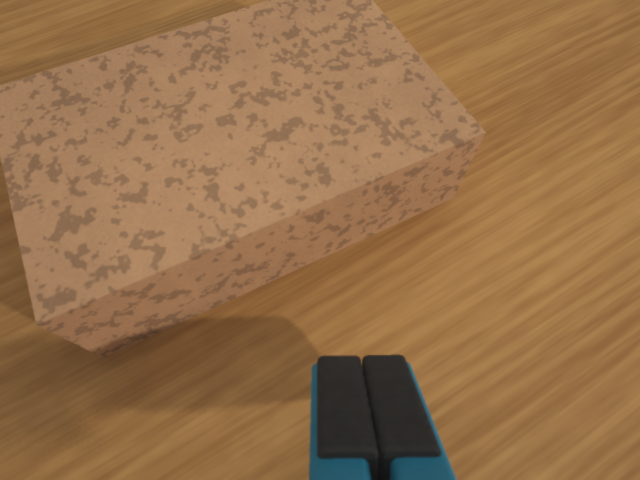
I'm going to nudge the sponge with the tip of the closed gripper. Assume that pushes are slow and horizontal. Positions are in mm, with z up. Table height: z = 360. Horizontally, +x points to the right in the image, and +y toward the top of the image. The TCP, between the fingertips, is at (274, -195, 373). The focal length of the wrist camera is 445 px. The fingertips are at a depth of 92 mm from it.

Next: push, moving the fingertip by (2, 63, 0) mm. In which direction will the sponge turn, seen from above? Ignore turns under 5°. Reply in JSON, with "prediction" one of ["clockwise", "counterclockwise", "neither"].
{"prediction": "counterclockwise"}
